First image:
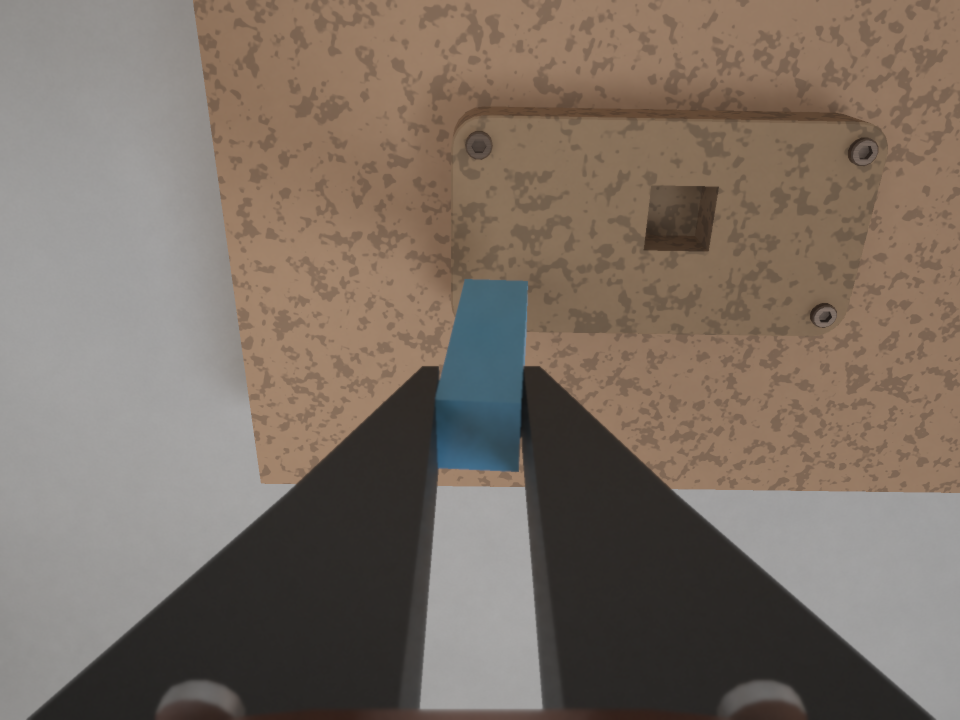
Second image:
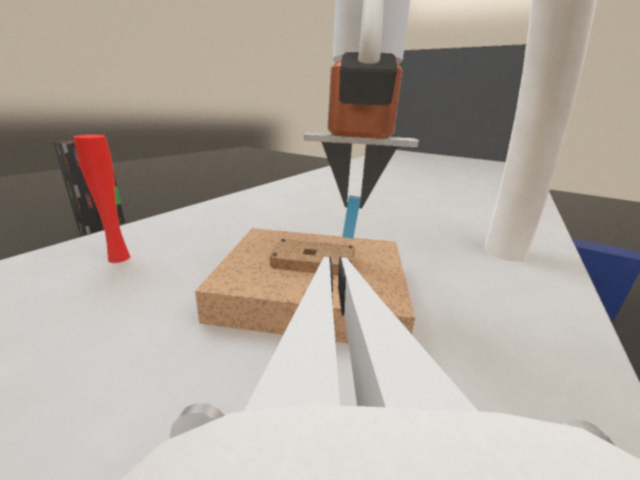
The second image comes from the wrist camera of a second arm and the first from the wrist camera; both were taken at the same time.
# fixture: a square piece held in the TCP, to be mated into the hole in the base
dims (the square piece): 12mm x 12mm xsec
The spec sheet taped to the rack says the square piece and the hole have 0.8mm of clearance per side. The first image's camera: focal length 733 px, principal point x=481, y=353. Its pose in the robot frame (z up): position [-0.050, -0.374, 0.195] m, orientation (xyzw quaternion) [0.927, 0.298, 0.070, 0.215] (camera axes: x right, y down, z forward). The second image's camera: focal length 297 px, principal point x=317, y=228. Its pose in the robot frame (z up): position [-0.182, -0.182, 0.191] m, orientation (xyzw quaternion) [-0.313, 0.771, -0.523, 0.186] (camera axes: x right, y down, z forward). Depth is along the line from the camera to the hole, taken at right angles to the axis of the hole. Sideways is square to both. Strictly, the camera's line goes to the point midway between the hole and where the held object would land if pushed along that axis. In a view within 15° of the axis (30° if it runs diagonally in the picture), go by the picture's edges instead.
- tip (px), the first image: x=496, y=308
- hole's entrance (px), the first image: x=680, y=219
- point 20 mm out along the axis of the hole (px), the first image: x=707, y=249
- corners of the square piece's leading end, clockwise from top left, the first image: x=464, y=279, x=528, y=280, x=526, y=337, x=465, y=334
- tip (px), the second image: x=347, y=236
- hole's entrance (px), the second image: x=309, y=252
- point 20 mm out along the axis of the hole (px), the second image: x=310, y=234
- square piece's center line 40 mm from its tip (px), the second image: x=354, y=199
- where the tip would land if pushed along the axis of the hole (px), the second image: x=346, y=249
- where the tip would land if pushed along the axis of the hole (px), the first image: x=494, y=279
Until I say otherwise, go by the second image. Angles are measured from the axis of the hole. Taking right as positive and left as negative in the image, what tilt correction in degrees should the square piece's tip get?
5°
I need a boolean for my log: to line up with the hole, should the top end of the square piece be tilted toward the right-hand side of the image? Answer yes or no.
no
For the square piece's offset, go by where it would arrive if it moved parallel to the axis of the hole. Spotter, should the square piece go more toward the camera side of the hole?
Yes
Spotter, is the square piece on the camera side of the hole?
No
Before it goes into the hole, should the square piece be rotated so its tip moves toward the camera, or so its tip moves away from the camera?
It should be rotated so its tip moves away from the camera.
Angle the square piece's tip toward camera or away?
away
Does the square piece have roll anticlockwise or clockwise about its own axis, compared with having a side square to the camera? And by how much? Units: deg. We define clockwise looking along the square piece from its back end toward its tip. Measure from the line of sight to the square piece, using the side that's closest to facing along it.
Unclear from this view: somewhere between 18 deg clockwise and 23 deg anticlockwise. A closer look or another angle would help.
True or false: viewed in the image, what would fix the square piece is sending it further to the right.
False
